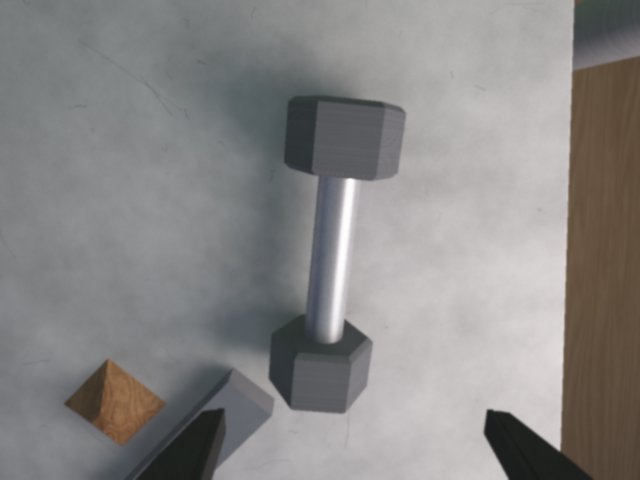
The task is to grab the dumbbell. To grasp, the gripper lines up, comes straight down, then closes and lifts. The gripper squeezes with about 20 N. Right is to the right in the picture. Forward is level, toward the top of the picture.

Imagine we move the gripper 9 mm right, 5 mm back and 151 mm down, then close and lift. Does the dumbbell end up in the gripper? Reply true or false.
true
